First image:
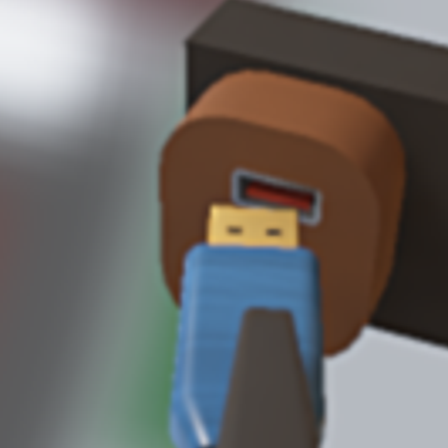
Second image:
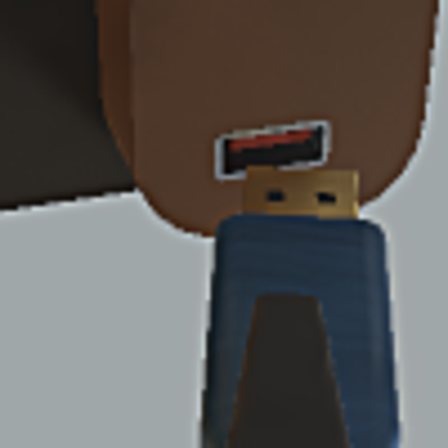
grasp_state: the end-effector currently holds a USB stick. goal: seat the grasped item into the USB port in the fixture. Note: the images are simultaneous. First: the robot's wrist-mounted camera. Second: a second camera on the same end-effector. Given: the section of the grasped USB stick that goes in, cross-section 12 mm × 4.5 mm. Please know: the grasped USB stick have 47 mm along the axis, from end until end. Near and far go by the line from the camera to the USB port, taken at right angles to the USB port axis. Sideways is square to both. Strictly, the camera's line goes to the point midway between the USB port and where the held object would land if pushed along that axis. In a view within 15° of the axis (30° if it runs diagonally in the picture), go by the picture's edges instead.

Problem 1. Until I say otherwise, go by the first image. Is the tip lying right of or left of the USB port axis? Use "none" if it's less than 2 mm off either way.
none

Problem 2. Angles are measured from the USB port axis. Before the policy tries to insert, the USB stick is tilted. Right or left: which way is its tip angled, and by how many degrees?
Left, 18 degrees

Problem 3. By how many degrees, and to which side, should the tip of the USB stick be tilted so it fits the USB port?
18° to the right
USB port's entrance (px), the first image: (276, 197)
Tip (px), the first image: (254, 221)
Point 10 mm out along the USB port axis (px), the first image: (251, 233)
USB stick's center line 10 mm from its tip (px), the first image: (253, 263)
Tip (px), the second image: (300, 183)
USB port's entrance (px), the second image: (272, 150)
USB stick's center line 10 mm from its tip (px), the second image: (300, 238)
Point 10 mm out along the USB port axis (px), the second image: (302, 200)
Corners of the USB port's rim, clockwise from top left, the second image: (221, 140), (324, 125), (321, 160), (220, 175)
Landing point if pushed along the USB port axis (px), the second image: (278, 149)
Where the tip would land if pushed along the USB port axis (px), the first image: (271, 195)

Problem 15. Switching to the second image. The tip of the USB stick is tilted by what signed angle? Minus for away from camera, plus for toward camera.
-10°

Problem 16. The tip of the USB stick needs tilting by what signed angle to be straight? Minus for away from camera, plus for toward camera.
+10°
